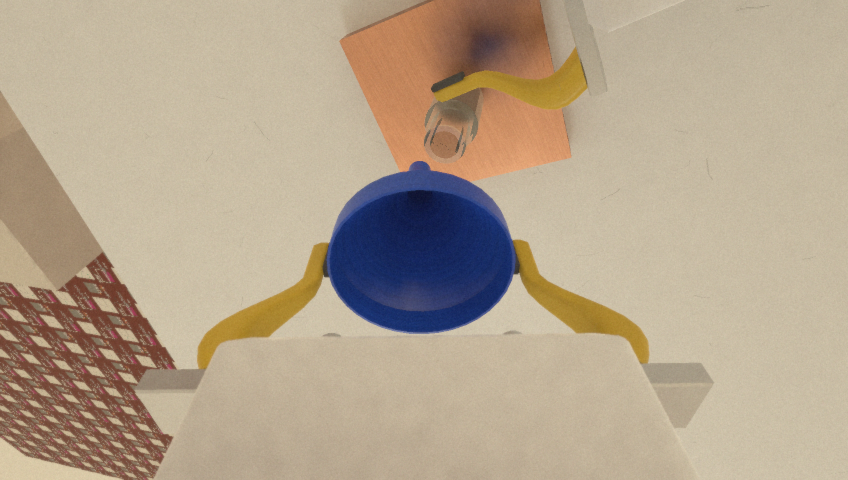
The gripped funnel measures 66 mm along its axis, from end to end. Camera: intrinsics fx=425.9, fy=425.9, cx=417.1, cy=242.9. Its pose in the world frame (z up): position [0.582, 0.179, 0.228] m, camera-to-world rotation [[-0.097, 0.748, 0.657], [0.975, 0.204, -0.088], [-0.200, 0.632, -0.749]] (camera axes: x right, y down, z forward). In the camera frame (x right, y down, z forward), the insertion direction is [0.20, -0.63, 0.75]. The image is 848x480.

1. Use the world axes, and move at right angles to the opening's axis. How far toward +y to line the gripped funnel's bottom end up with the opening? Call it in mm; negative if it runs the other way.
7.9
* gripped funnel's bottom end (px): (419, 170)

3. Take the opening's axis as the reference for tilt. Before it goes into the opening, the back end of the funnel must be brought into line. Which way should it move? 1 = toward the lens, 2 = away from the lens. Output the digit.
2
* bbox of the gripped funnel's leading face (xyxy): [408, 160, 430, 180]

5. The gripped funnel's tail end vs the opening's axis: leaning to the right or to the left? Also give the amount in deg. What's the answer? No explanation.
right, 10°

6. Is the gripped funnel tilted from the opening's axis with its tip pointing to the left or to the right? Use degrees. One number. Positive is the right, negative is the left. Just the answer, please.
-10
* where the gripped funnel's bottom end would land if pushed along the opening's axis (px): (424, 158)
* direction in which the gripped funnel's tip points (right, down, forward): [0.00, -0.59, 0.81]

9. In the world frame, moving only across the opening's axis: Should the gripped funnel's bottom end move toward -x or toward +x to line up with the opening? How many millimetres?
-x, 8.1 mm

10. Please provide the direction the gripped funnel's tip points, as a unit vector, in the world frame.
[0.09, -0.19, -0.98]

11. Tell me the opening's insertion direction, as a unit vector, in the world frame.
[0.00, 0.00, -1.00]

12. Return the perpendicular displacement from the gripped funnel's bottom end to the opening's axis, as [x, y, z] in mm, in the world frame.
[-8.1, 7.9, 0.0]
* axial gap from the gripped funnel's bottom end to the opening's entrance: 11.2 mm
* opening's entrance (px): (444, 145)

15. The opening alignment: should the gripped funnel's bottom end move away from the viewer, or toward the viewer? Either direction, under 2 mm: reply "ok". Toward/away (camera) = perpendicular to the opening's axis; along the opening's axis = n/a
toward

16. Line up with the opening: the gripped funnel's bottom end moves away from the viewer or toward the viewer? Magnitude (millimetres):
toward, 9.4 mm
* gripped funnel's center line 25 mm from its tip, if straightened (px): (406, 204)
